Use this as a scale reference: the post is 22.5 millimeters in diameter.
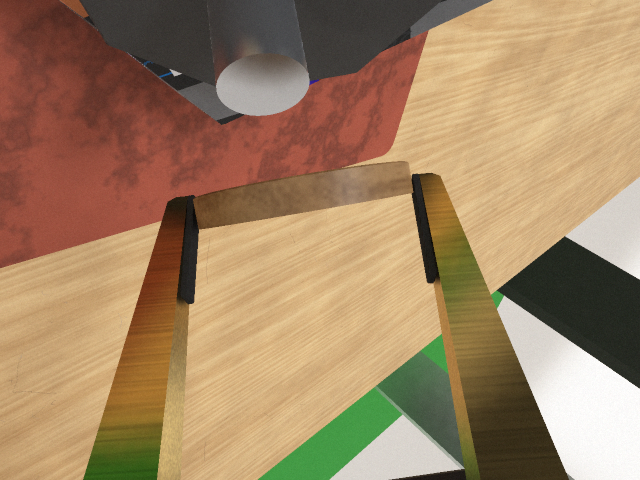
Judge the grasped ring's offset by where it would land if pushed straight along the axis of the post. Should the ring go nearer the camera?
No

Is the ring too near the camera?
Yes

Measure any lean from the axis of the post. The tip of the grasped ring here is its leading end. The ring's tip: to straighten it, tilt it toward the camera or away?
Away, by 26°.

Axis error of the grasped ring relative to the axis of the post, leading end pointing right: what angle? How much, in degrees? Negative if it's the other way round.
-1

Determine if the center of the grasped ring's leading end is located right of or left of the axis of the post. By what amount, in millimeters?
Right, 5.1 mm

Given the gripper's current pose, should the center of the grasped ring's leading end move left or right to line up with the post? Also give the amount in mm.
Left, 5.1 mm
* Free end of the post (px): (263, 87)
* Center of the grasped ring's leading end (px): (301, 181)
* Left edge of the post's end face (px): (217, 93)
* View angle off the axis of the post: 51°
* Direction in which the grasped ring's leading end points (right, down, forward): [-0.17, -0.98, -0.07]
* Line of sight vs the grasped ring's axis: 87°
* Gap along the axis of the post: 27.9 mm
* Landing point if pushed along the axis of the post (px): (283, 78)
